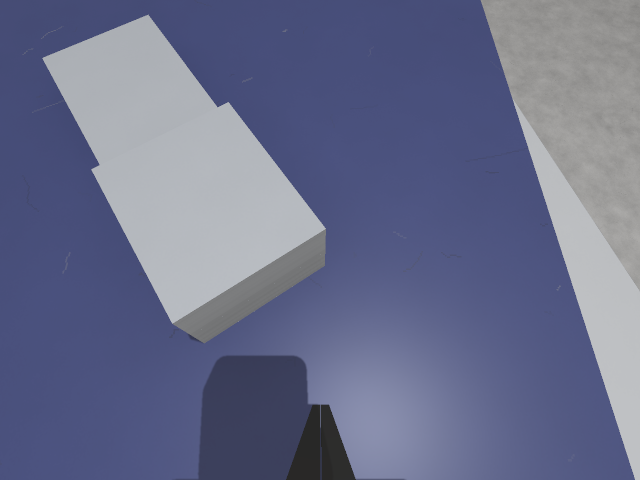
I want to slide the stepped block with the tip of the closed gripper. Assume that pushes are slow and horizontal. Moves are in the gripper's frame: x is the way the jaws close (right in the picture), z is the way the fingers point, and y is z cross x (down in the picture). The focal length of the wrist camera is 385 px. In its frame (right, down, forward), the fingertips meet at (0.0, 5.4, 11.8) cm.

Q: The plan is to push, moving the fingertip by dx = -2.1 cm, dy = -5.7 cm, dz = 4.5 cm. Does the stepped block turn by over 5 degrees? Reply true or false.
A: true
